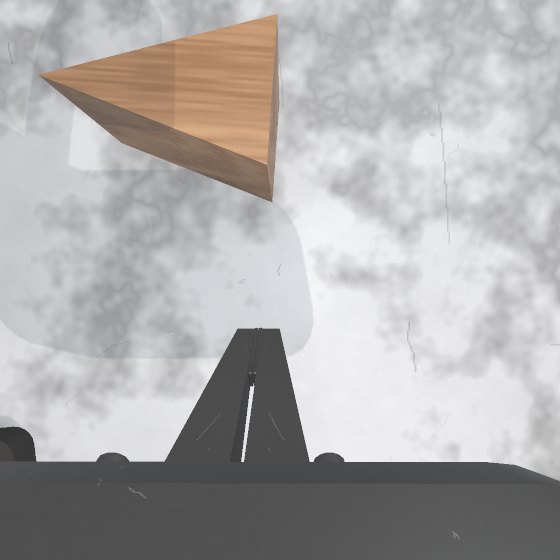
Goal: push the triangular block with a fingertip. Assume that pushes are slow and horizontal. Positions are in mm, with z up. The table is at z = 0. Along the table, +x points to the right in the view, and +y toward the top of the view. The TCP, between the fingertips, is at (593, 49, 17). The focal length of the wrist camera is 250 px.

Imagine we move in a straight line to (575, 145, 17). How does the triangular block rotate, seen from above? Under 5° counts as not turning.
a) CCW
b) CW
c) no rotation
a
